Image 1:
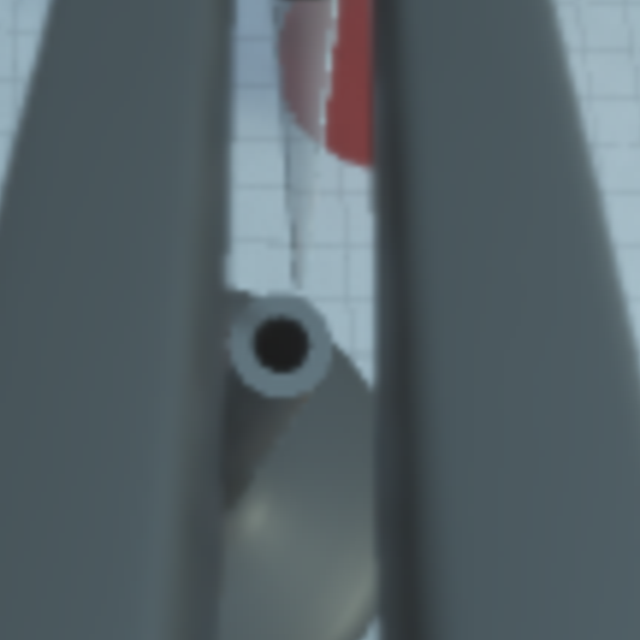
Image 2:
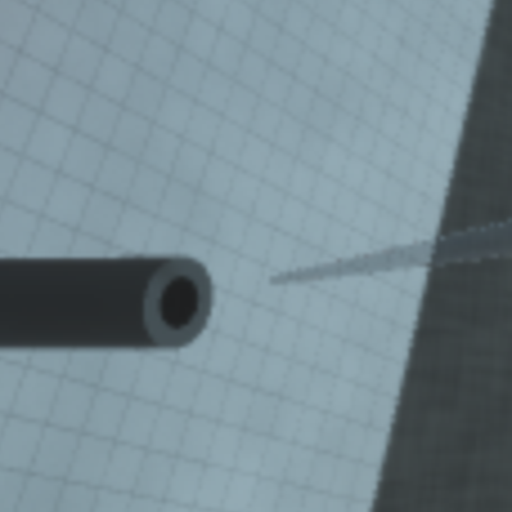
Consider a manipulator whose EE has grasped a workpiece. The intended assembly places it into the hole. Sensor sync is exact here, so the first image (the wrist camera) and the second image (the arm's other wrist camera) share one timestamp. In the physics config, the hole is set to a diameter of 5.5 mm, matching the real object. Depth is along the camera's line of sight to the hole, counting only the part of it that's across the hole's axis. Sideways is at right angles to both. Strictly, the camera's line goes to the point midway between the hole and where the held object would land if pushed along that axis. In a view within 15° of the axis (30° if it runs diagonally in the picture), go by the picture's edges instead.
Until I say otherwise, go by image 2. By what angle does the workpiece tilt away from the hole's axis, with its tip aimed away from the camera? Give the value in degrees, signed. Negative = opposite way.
8
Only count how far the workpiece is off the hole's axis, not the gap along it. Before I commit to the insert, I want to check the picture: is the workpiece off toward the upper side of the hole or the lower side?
It's off toward the upper side in the picture.
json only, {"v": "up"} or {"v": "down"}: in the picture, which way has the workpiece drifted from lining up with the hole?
{"v": "up"}
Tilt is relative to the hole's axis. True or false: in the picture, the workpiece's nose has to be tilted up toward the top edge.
True
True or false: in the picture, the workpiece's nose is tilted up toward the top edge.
False
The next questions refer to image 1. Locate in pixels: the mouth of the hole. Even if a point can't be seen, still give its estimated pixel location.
[281, 344]
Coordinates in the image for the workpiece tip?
[300, 284]
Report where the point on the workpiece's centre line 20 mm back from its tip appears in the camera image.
[301, 188]
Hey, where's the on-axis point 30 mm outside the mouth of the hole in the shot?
[341, 238]
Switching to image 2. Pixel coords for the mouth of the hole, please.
[179, 302]
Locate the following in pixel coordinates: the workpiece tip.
[271, 281]
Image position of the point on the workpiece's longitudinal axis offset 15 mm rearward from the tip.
[382, 261]
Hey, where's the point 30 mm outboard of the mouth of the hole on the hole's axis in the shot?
[424, 301]
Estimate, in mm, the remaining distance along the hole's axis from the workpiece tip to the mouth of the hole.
10.9 mm
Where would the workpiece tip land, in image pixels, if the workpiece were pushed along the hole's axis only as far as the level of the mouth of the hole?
[186, 281]
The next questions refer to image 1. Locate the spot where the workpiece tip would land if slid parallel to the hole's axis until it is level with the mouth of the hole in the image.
[281, 320]
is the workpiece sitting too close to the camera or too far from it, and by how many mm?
too far from the camera, 2.0 mm
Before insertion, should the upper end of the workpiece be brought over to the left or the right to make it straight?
right
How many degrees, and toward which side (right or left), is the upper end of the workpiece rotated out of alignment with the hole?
11° to the left
